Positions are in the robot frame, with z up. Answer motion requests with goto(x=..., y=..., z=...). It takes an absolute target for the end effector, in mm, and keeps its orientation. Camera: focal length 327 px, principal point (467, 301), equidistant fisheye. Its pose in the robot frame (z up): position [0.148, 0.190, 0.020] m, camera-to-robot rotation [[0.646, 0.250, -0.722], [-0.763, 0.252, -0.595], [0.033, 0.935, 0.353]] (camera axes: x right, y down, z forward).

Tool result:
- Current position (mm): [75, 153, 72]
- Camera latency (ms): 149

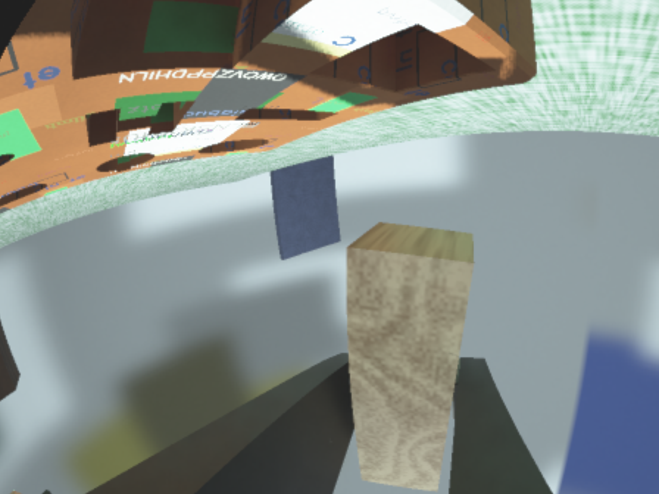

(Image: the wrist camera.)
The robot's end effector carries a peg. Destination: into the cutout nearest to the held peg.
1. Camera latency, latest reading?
149 ms

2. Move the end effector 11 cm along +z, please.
goto(x=75, y=153, z=182)

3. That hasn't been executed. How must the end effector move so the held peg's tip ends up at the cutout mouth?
goto(x=80, y=157, z=37)
